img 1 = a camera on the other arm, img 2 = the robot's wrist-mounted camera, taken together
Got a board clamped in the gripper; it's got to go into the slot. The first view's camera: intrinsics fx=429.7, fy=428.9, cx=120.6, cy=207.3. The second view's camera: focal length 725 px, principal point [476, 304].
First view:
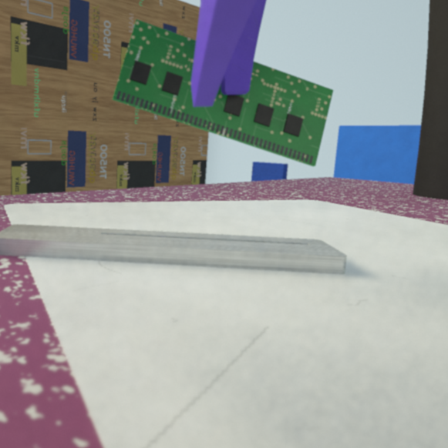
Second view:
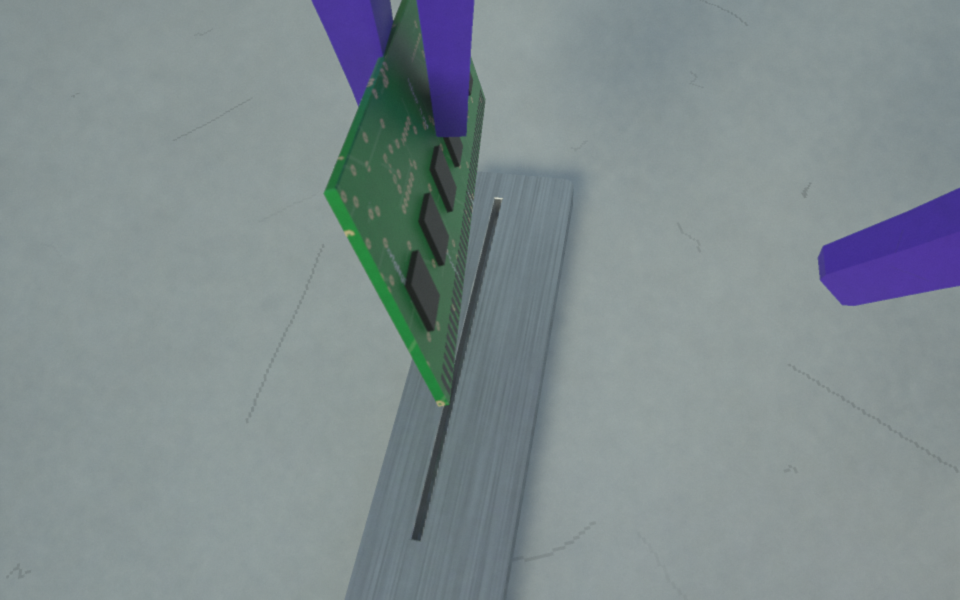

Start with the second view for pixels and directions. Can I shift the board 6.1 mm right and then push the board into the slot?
No. That move goes the wrong way. Tilt the board's rear end 11 degrees right and 18 degrees towards the camera, pivoting on its lower end. Turn it 11 degrees clockwise, as seen from its rear end. Move the board 6.1 mm left. Then push it straight in.
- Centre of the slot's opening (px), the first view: [203, 238]
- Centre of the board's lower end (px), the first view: [216, 133]
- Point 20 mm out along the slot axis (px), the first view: [206, 195]
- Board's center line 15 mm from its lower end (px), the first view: [225, 101]
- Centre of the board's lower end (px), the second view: [468, 214]
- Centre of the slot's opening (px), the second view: [462, 345]
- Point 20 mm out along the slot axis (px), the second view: [452, 299]
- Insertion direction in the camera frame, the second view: [0.09, 0.54, 0.83]
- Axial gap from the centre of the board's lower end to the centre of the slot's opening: 46.9 mm
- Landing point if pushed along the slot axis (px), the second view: [488, 341]
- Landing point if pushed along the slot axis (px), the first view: [209, 241]
